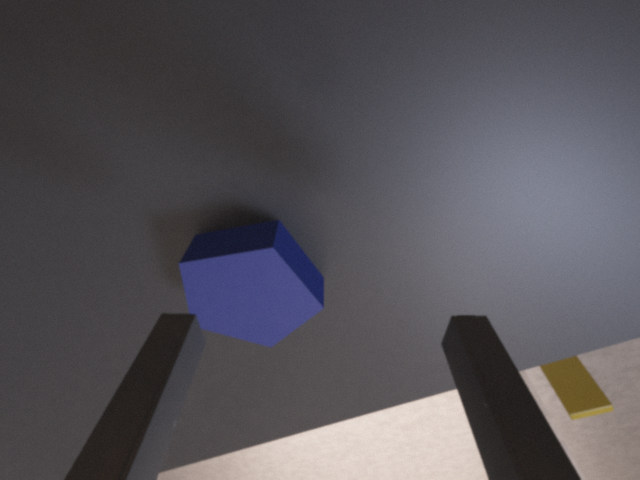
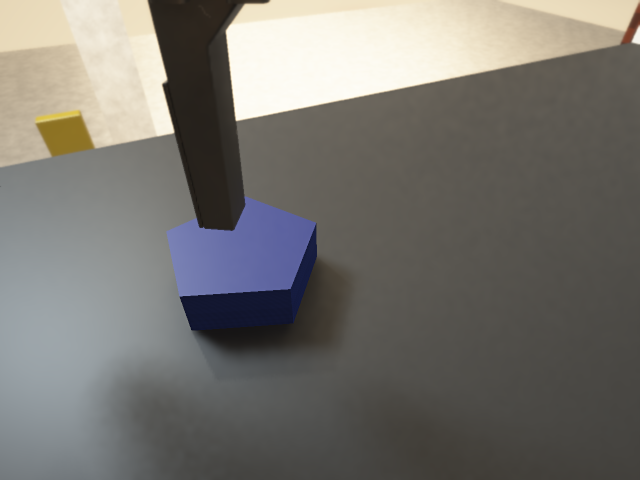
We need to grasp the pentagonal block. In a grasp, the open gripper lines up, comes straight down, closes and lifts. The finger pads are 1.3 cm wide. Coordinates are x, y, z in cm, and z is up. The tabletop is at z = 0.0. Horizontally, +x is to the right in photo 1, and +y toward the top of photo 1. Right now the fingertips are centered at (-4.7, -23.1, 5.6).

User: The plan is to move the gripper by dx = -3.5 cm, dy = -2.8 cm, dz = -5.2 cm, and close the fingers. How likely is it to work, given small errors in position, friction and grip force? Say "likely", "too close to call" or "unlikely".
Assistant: too close to call

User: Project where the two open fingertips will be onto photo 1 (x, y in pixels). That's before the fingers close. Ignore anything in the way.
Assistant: (175, 277) and (324, 278)
